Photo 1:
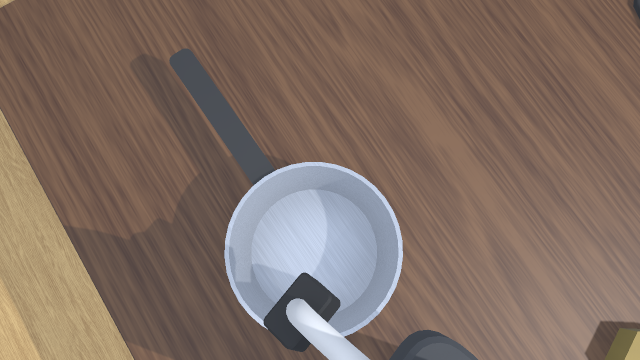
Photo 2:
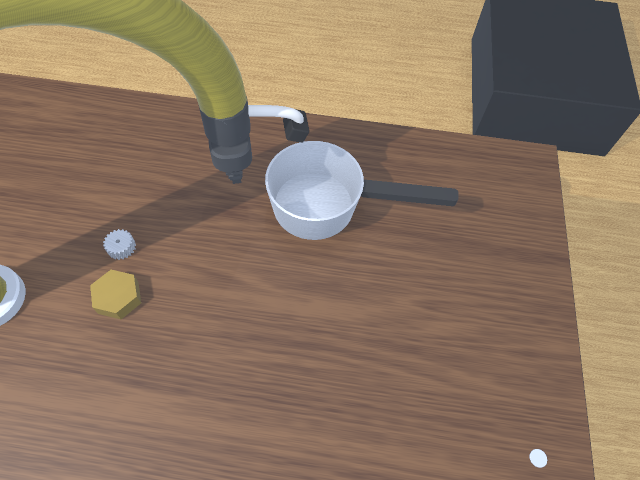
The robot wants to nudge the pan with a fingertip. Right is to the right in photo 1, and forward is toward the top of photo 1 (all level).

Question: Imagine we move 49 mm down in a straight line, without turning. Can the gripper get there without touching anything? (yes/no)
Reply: no
